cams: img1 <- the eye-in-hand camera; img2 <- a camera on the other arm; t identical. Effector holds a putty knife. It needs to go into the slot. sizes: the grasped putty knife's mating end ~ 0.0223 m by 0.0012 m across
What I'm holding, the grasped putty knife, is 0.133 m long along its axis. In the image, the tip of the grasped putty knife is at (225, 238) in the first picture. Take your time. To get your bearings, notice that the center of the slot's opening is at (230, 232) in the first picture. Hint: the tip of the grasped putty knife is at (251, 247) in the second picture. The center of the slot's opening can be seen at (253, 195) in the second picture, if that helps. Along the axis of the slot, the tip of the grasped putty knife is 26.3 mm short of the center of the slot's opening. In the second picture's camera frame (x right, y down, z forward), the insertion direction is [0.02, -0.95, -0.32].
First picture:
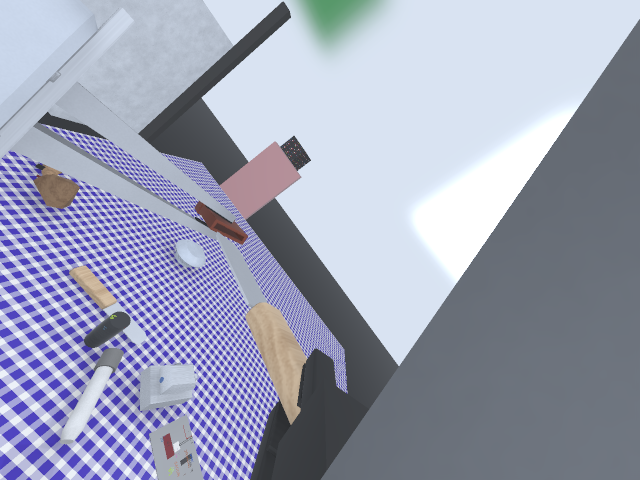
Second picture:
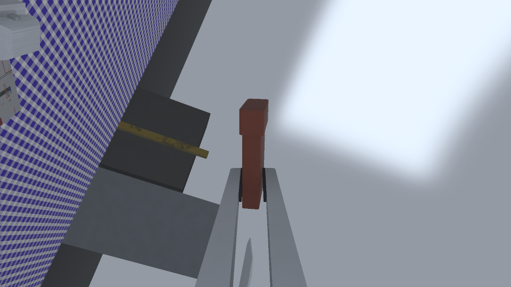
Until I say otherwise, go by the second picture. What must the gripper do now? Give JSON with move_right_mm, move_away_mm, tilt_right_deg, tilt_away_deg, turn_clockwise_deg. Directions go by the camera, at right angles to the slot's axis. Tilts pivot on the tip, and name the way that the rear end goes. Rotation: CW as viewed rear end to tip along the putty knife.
{"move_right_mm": 0.8, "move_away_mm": 12.8, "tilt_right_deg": 8, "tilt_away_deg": -6, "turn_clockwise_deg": -12}
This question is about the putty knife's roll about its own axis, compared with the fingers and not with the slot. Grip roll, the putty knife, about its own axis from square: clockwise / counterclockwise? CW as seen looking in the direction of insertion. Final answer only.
Clockwise
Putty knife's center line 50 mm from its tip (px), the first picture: (250, 288)
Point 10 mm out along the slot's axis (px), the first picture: (233, 237)
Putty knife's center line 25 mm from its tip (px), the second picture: (245, 279)
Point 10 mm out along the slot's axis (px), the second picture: (253, 210)
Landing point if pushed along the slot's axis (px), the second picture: (252, 207)
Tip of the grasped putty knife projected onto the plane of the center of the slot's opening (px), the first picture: (216, 224)
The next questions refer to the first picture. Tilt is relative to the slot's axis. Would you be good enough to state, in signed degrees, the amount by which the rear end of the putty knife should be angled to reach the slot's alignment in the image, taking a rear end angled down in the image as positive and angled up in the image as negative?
-10°
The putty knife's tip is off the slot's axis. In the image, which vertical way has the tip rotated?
Up
